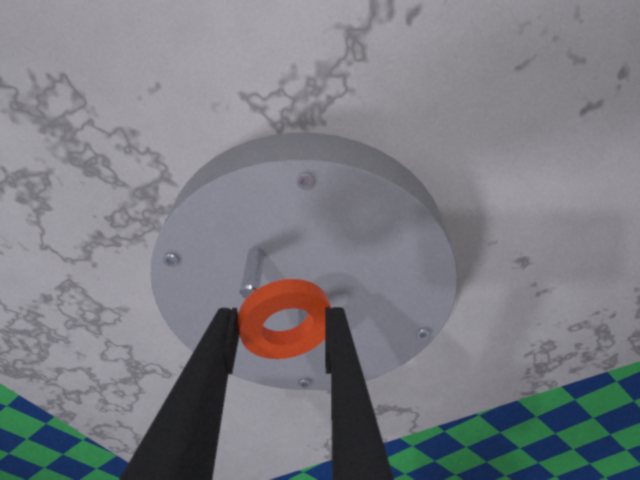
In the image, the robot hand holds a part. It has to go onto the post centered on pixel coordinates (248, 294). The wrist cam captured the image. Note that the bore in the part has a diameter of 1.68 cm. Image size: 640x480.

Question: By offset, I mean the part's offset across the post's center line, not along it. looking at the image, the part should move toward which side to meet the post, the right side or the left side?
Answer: the left side

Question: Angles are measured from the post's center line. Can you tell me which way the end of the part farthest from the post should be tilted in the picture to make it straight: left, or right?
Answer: Left

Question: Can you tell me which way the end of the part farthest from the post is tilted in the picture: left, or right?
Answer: Right

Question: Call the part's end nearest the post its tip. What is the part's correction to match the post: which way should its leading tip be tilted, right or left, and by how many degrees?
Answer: Right, 14 degrees

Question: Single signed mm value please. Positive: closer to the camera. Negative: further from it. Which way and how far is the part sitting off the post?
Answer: 6

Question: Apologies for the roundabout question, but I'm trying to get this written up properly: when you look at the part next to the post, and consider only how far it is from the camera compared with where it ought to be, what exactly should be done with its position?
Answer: Move it farther from the camera

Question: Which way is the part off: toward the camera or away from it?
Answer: Toward the camera, 6 mm.
